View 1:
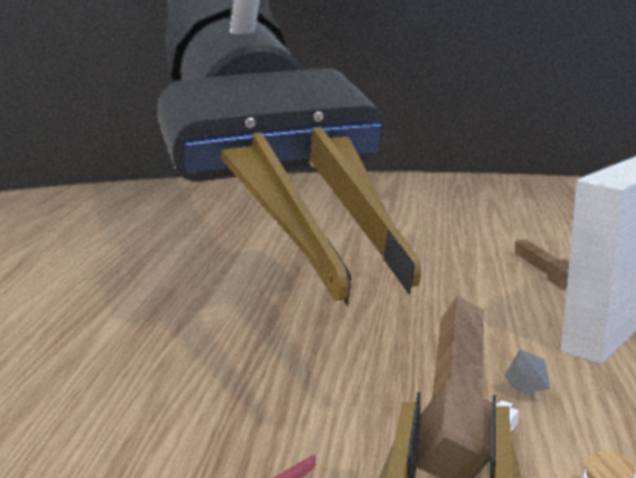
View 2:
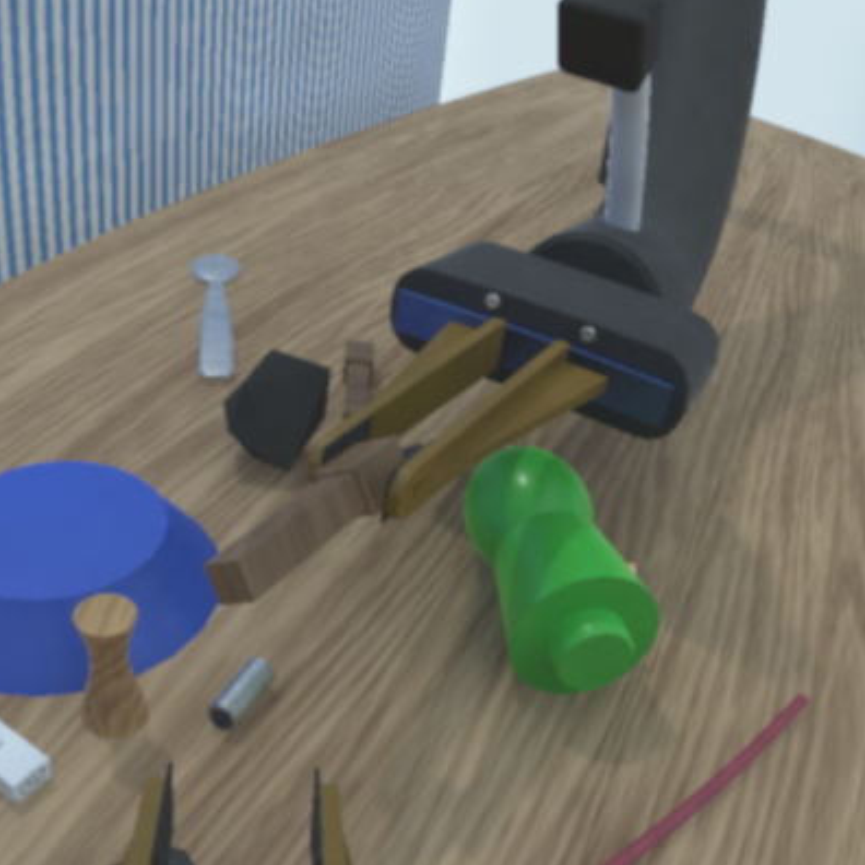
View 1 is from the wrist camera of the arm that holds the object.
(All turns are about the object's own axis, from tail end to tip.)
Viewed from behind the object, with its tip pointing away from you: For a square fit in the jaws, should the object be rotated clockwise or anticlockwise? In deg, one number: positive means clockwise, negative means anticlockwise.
-31
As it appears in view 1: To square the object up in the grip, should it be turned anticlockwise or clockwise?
Anticlockwise
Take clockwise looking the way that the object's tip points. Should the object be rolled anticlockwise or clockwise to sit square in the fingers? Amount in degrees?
Anticlockwise, 31°
